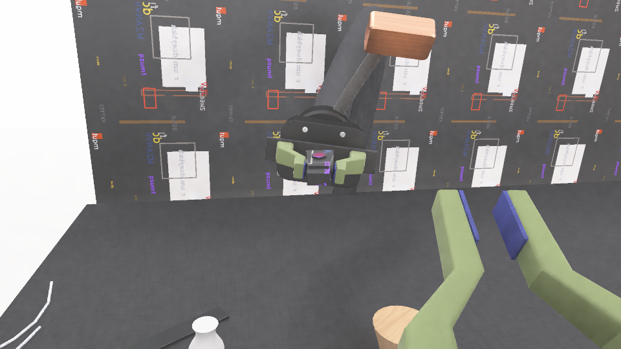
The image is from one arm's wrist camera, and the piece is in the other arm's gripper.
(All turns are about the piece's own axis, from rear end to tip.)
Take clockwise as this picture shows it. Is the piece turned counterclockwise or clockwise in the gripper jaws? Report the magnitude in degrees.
counterclockwise, 9°
